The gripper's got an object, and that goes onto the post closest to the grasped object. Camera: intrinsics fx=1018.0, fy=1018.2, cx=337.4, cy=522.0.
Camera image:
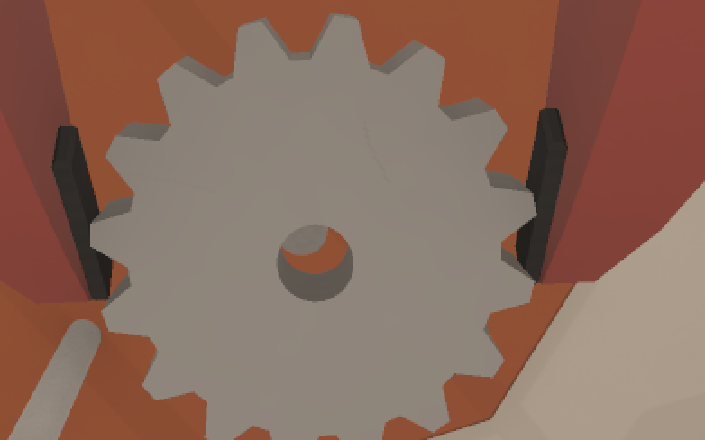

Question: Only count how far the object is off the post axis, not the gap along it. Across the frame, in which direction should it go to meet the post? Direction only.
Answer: left
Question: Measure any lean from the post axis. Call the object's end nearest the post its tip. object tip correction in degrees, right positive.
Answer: -1.9
